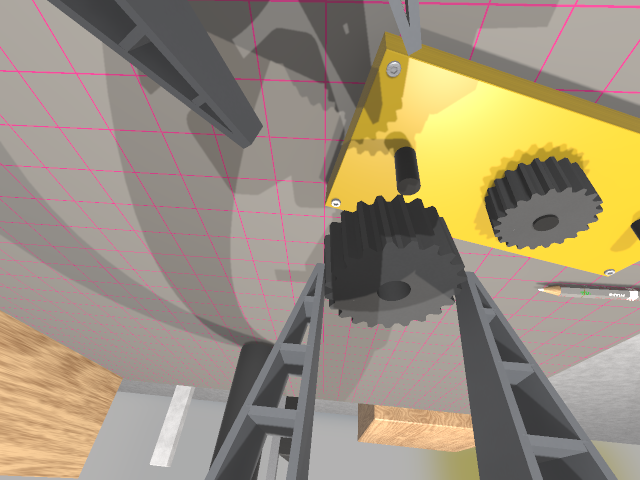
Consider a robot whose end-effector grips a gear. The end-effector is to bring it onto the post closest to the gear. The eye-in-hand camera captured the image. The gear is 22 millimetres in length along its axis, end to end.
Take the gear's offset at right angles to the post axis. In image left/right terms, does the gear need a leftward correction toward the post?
No
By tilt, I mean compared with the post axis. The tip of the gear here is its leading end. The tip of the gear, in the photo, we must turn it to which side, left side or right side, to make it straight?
right
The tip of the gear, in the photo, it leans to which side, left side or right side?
left
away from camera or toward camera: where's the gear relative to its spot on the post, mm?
toward camera, 7.7 mm
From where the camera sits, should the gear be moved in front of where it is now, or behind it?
behind
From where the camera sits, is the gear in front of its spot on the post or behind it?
in front
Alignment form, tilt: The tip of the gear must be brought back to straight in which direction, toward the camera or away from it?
The tip must be brought back 6° toward the camera.
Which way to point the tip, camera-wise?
Toward the camera.
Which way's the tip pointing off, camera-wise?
Away from the camera.
